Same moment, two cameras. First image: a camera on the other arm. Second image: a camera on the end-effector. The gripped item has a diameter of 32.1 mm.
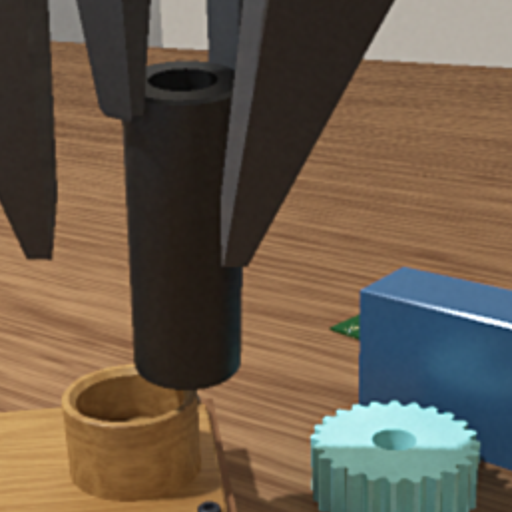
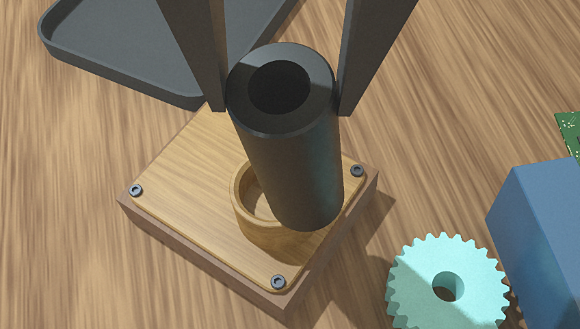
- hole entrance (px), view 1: (129, 393)
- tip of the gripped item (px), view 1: (187, 360)
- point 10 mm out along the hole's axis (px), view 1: (126, 363)
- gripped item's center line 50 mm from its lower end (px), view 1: (184, 206)
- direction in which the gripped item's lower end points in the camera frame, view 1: [0.03, 0.84, 0.55]
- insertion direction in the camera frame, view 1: [0.07, 0.90, 0.42]
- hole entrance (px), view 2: (274, 185)
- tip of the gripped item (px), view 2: (306, 195)
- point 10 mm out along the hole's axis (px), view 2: (272, 173)
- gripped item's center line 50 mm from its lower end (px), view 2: (293, 142)
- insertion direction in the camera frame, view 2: [0.06, 0.53, 0.85]
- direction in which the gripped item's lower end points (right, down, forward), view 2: [0.12, 0.41, 0.91]
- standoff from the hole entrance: 9.9 mm
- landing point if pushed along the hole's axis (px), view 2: (307, 206)
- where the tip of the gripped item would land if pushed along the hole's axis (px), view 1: (189, 389)
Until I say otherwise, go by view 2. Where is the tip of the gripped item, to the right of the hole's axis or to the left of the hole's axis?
right
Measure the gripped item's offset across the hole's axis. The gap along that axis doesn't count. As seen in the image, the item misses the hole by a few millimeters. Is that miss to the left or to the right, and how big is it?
To the right, 13.1 mm
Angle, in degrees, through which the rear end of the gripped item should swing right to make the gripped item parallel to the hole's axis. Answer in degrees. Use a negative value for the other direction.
4
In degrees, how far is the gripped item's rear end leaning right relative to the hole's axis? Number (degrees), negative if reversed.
-4
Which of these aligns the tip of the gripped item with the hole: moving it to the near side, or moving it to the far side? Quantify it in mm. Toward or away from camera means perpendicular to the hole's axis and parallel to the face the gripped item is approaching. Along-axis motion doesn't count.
far side, 12.6 mm
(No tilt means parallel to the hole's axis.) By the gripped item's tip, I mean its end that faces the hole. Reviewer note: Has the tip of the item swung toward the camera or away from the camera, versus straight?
The tip has swung 7° away from the camera.
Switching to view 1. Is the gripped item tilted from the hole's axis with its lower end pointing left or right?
left
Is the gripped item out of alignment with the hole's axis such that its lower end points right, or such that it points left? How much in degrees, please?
left, 2 degrees
